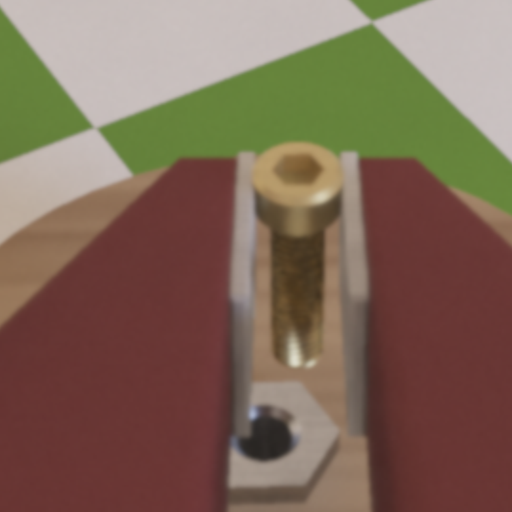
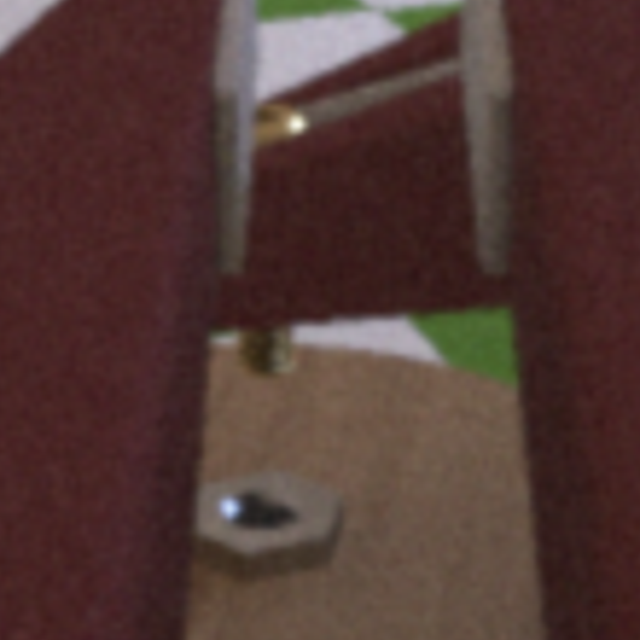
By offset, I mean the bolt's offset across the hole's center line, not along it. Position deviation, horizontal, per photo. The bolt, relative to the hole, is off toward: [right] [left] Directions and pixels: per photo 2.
Right
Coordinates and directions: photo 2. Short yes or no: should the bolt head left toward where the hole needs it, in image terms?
Yes
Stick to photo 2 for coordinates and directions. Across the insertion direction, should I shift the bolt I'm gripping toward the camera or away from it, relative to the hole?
I should shift it toward the camera.
